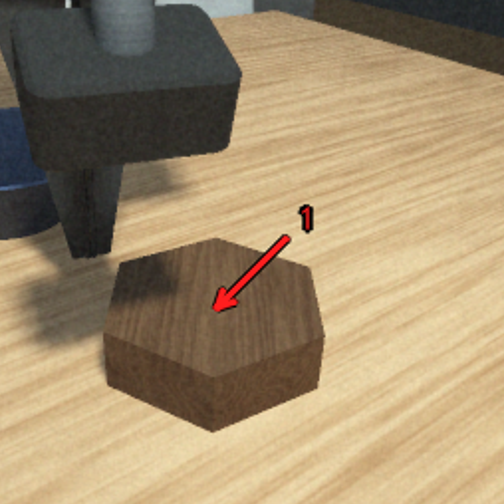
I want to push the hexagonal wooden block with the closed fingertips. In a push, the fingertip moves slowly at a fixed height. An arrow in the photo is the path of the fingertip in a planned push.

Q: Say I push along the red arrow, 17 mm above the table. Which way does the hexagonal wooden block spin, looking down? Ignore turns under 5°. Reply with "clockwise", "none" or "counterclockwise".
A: none
